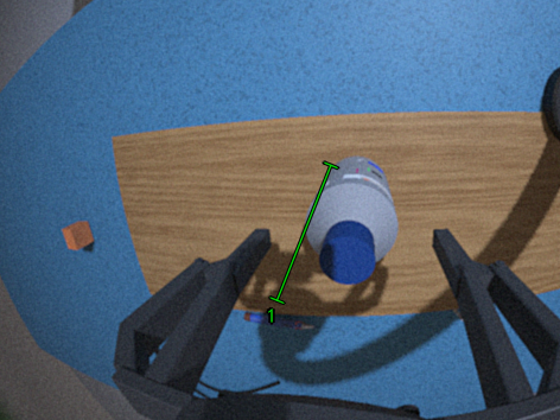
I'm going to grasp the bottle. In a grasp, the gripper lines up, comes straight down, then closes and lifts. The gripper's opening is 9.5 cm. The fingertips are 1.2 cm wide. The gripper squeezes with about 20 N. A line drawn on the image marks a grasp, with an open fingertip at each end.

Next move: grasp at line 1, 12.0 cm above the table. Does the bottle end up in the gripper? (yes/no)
no
